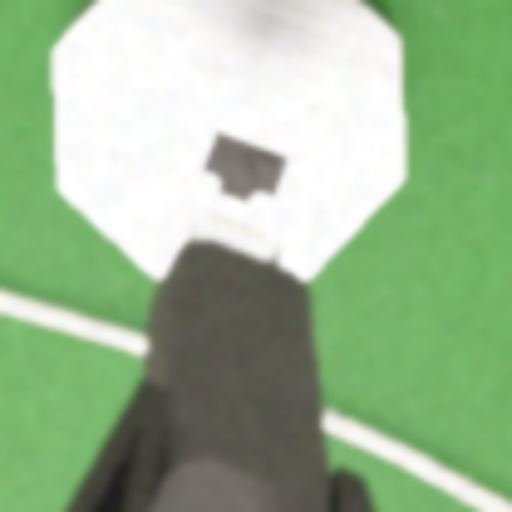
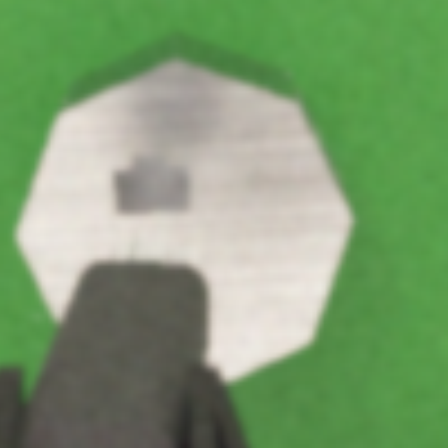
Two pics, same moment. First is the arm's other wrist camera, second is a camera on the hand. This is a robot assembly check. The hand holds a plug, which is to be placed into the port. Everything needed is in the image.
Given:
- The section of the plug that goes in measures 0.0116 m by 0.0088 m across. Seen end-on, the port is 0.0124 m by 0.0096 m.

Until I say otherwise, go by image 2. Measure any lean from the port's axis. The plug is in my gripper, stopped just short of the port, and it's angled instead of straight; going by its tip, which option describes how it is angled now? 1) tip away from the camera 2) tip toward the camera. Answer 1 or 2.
1

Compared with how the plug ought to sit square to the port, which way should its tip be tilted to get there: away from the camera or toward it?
Toward it

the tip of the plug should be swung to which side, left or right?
left

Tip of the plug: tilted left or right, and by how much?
Right by 4°

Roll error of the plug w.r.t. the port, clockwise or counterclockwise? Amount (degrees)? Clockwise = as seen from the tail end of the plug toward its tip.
3° clockwise
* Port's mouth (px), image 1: (246, 164)
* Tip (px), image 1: (228, 240)
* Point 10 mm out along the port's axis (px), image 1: (243, 190)
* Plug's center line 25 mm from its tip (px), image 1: (230, 349)
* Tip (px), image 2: (155, 269)
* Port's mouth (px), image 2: (151, 190)
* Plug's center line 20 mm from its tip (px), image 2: (138, 330)
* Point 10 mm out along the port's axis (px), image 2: (149, 215)
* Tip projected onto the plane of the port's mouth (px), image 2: (160, 191)
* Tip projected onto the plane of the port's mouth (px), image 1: (236, 160)
